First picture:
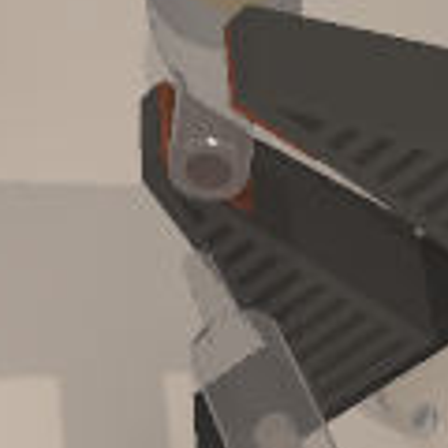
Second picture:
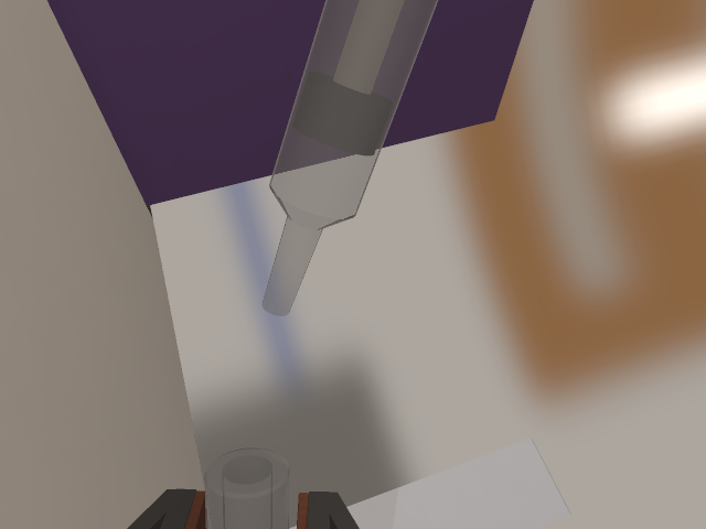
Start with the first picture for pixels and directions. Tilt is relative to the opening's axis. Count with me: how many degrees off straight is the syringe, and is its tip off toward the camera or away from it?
7 degrees, away from the camera.
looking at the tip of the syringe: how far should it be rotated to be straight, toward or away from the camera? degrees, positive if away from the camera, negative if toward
-7°
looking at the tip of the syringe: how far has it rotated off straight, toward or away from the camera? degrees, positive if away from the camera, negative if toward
+7°
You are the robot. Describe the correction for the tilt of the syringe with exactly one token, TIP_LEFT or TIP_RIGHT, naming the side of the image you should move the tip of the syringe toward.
TIP_RIGHT
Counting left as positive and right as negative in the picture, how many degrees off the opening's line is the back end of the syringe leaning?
-20°
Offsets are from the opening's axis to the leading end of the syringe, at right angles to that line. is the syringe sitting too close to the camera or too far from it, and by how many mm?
too close to the camera, 5 mm
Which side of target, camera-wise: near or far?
Near.
